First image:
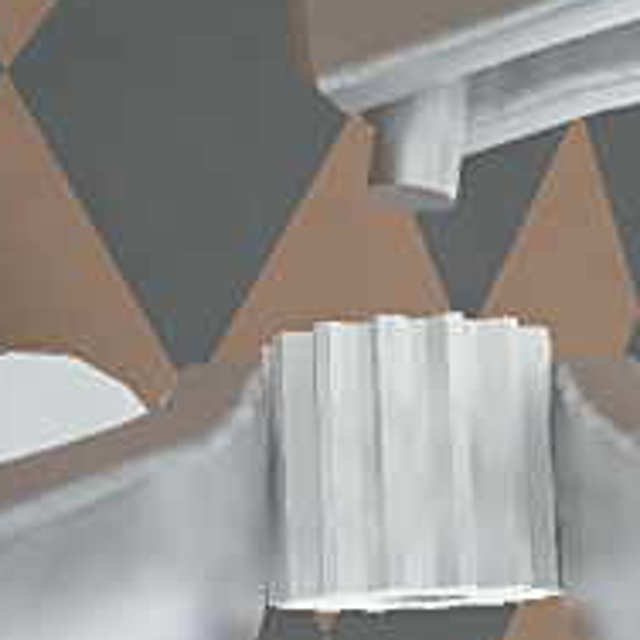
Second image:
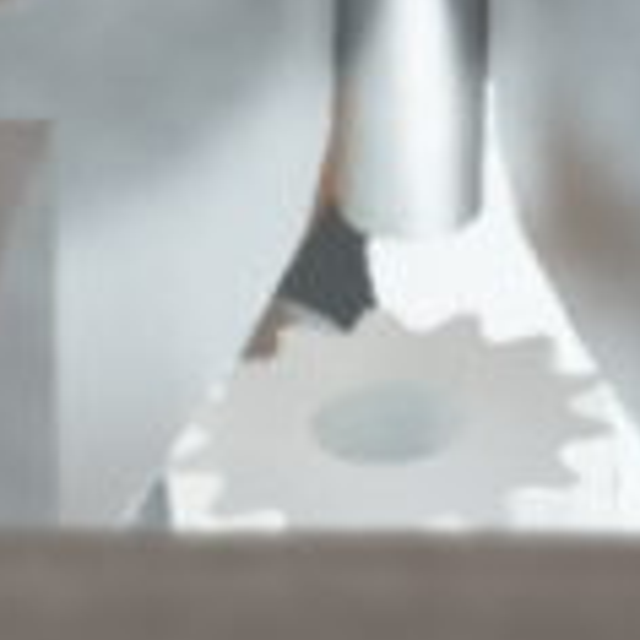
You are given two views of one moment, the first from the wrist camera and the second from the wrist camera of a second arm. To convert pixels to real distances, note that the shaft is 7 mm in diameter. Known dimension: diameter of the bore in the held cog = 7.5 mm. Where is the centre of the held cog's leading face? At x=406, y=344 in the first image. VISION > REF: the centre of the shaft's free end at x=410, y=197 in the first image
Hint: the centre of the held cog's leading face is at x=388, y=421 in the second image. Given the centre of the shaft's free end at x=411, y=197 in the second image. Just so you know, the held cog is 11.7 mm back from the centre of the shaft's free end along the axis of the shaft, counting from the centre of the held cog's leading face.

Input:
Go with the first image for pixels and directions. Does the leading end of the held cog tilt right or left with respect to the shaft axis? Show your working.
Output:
Leading end at x=406, y=344
10 mm back along its center line: x=412, y=477
If it were straight, that would be at x=390, y=477
The difference has a component of 22.2 px right
At about 13.57 px/mm, that's 22.2 / 13.57 = 1.6 mm
Its back end leans asin(1.6 / 10) = 9° that way, so its leading end points left
Answer: left
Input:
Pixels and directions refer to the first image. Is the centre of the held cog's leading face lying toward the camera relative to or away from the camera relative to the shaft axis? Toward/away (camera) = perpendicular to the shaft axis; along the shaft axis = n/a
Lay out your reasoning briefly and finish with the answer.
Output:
The first image: leading end at x=406, y=344, shaft at x=410, y=197
The second image: leading end at x=388, y=421, shaft at x=411, y=197
Let g be the gap along the axis, d the offset away from the first image's camera, and s the offset to the right in the first image
s ≈ 1.1 mm
In the first image it looks 10.8 mm out along the axis: 0.96 g + 0.27 d = 10.8
In the second image it looks -1.1 mm across the axis (right is positive): 0.9 d + 0.43 s = -1.1
Solving: g = 11.7 mm, d = -1.7 mm
Answer: toward
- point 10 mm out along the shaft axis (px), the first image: x=395, y=324
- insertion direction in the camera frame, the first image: [0.12, -0.96, 0.24]
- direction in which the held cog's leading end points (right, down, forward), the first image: [-0.05, -0.97, 0.24]
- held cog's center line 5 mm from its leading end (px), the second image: x=395, y=513
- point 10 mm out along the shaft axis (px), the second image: x=411, y=369
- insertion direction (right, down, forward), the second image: [0.00, -0.92, -0.40]
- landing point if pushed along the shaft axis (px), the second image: x=387, y=220
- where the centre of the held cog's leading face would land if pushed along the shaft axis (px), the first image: x=425, y=193
